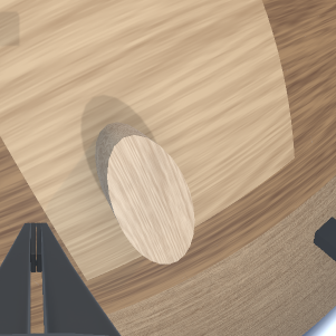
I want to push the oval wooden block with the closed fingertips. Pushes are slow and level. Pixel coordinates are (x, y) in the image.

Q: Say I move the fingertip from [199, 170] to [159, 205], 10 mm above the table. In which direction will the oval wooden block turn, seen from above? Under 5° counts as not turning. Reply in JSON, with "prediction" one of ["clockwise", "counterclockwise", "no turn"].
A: {"prediction": "clockwise"}
